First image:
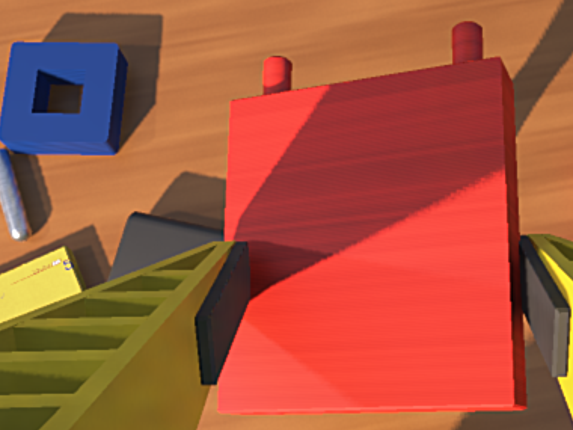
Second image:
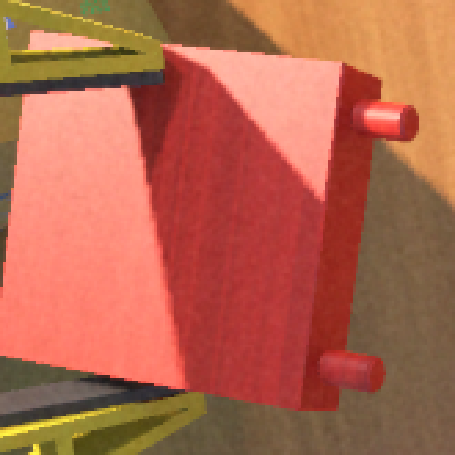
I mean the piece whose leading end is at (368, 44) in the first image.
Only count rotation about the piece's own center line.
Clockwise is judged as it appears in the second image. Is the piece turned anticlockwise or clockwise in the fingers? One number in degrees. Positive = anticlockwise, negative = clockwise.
-20
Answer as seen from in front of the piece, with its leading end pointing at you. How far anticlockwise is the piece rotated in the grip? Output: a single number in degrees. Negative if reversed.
-20
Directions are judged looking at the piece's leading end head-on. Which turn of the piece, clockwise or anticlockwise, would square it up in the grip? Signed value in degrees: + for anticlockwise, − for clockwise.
20
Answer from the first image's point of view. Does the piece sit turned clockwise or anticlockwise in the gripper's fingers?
anticlockwise
